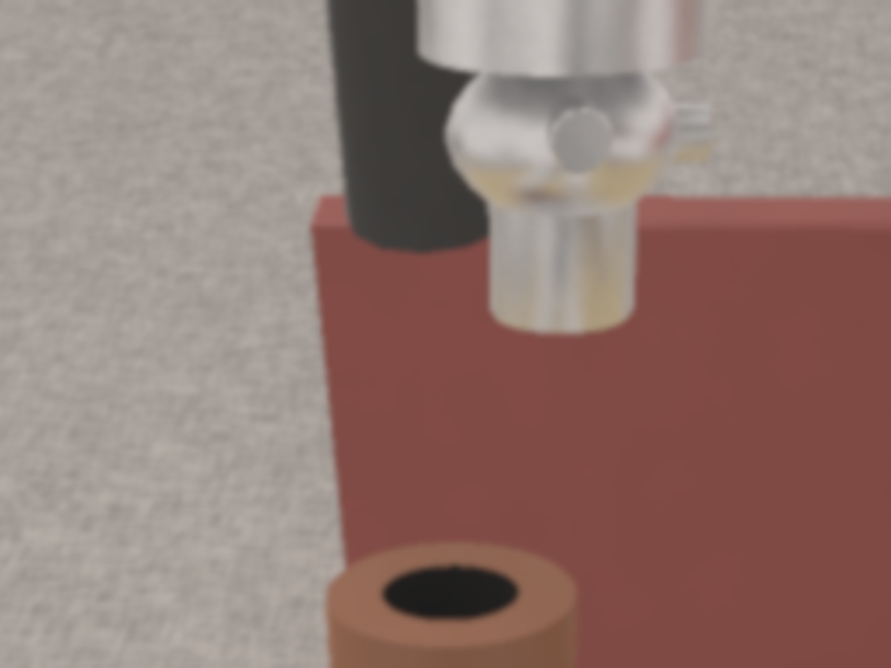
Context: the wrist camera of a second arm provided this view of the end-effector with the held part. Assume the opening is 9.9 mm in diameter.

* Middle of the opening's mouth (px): (450, 592)
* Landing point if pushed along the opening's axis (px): (559, 576)
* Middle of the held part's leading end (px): (561, 312)
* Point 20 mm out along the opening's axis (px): (444, 313)
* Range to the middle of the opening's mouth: 14.2 cm
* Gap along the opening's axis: 19.2 mm

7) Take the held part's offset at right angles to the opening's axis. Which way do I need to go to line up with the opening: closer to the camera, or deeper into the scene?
Closer to the camera.

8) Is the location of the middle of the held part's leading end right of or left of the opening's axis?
Right

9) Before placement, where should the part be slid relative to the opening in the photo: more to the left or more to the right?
It should be slid more to the left.
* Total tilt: 0°
